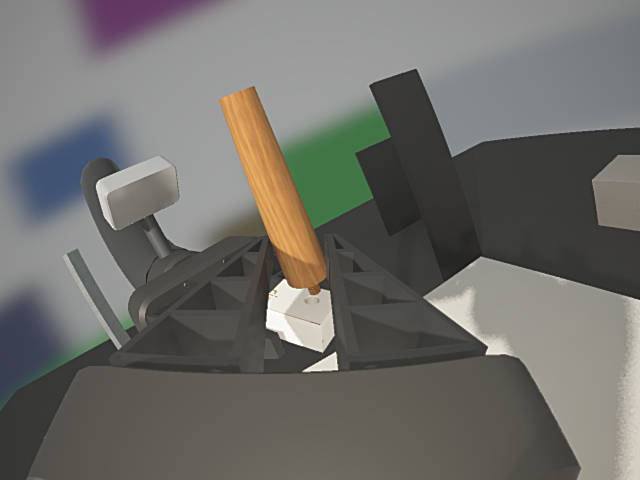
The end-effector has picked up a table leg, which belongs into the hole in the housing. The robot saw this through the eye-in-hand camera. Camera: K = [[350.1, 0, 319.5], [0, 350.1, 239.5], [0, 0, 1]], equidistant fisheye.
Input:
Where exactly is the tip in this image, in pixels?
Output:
(315, 292)
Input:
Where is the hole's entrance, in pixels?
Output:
(312, 299)
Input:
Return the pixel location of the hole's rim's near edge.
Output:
(312, 304)
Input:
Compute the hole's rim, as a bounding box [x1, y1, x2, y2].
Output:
[305, 295, 319, 304]
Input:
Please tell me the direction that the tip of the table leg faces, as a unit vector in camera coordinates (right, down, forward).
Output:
[0.31, 0.84, 0.44]
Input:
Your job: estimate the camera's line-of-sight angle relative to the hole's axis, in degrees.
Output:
53 degrees
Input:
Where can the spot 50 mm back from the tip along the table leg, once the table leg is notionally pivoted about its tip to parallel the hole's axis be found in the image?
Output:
(309, 196)
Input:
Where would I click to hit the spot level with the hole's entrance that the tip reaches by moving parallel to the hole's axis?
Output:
(315, 298)
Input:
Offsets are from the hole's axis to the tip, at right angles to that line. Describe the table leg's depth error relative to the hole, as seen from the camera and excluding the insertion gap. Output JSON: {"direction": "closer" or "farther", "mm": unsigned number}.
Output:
{"direction": "farther", "mm": 1.3}
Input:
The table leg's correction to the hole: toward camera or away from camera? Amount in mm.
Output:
Toward camera, 1.3 mm.
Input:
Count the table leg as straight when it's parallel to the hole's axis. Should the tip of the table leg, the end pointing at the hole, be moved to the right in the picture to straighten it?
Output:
No
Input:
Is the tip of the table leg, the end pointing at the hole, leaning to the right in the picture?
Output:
Yes
